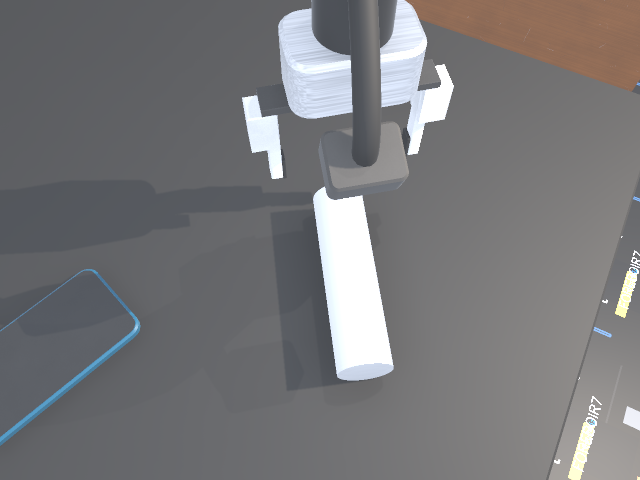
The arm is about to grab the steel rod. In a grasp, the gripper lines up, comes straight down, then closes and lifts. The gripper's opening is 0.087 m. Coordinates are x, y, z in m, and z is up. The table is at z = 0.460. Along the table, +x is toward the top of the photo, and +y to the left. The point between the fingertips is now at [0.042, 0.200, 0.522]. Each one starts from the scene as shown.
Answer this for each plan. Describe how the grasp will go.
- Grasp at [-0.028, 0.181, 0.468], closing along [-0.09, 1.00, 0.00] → It's held firmly, and lifts cleanly.
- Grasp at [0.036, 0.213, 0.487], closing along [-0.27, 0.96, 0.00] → It slips out of the fingers as they lift.
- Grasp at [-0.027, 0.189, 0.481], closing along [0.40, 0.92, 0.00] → It slips out of the fingers as they lift.
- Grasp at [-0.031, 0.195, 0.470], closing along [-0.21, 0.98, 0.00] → It's held firmly, and lifts cleanly.
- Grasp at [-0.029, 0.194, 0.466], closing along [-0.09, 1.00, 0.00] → It's held firmly, and lifts cleanly.
